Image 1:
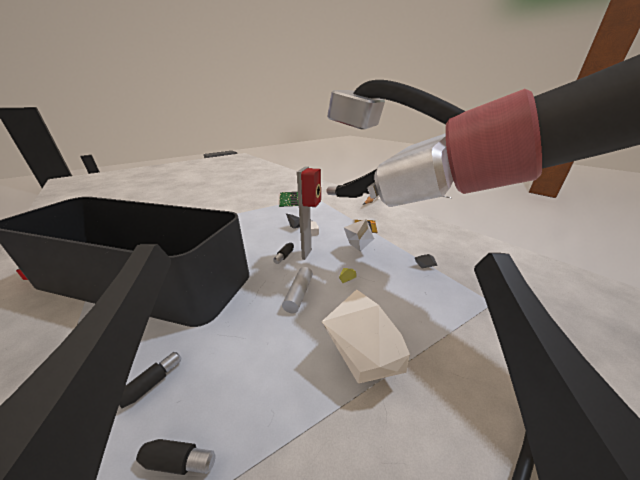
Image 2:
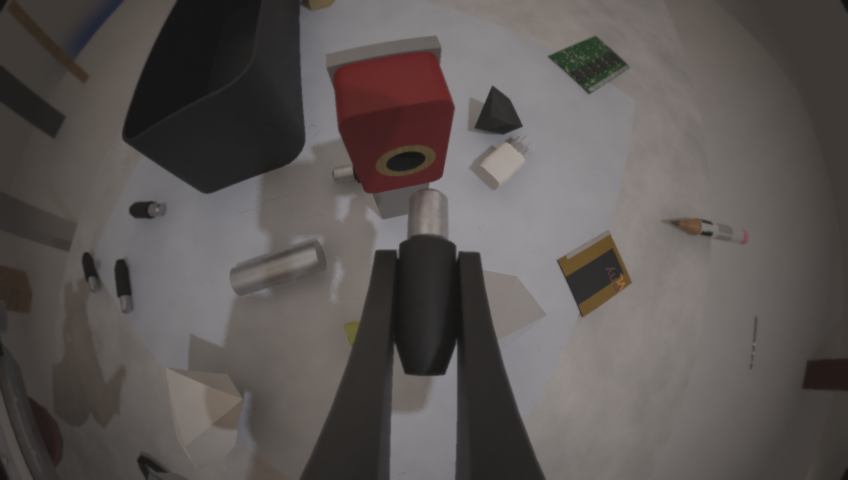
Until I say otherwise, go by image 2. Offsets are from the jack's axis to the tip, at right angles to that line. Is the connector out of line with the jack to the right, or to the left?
right

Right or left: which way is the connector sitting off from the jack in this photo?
right

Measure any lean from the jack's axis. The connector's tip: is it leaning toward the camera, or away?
away

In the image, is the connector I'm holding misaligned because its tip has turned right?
Yes
